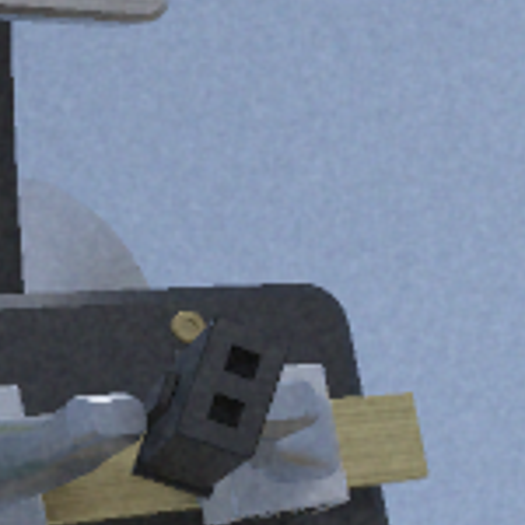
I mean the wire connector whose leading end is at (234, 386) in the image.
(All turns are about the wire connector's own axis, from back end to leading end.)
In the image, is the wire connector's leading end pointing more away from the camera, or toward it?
Toward
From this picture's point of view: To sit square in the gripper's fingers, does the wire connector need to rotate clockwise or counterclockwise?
Counterclockwise
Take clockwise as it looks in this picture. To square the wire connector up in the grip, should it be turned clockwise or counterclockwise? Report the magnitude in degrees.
Counterclockwise, 28 deg
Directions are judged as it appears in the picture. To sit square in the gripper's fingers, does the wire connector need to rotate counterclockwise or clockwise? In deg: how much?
Counterclockwise, 28 deg
